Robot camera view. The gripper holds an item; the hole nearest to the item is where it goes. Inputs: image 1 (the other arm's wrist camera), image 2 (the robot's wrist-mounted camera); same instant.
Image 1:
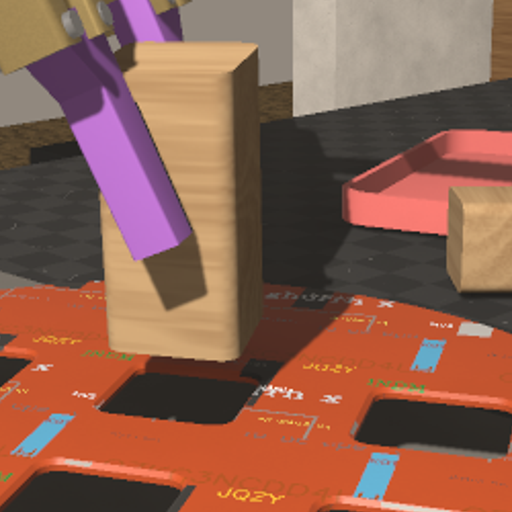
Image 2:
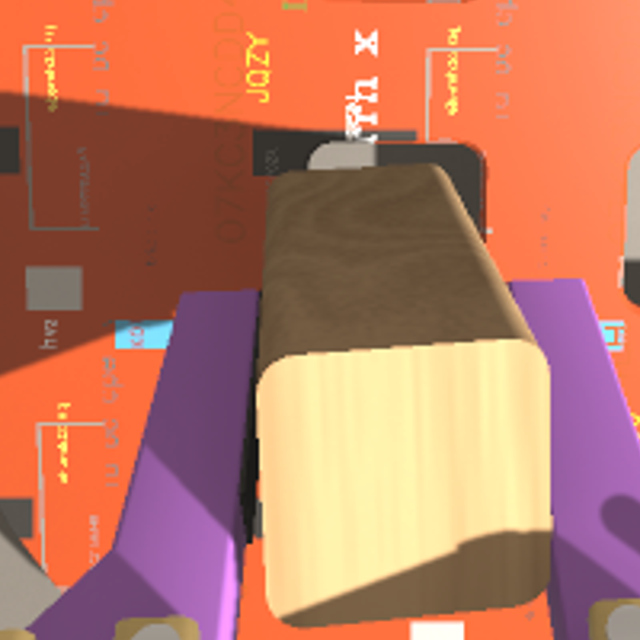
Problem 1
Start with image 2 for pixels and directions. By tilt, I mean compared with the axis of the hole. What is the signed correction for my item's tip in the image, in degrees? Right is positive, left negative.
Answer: 5°
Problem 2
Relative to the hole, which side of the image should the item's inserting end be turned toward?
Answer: Right
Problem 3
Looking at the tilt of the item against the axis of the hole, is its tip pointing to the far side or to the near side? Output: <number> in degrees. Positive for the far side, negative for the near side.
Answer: 0
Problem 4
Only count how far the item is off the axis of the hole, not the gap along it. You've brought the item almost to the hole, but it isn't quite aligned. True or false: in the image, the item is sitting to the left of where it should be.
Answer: True
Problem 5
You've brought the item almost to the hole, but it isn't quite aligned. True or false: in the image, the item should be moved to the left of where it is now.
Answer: False
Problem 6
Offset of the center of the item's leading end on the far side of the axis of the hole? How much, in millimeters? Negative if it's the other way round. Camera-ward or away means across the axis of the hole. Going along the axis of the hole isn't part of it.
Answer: -0.3
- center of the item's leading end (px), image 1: (187, 328)
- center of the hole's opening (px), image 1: (180, 391)
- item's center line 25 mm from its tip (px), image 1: (182, 210)
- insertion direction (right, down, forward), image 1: [0.03, 0.97, 0.26]
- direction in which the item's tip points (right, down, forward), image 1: [0.05, 0.94, 0.33]
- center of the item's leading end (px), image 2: (361, 255)
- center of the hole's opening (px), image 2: (394, 228)
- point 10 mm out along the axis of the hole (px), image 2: (396, 252)
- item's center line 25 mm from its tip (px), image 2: (377, 333)
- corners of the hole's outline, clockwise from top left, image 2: (308, 144), (482, 145), (478, 310), (308, 309)
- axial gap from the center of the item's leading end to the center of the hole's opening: 11.5 mm
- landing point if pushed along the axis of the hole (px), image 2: (362, 227)
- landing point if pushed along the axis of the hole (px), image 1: (188, 382)
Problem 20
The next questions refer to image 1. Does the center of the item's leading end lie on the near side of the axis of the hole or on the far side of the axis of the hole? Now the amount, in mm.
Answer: 4.7 mm to the far side
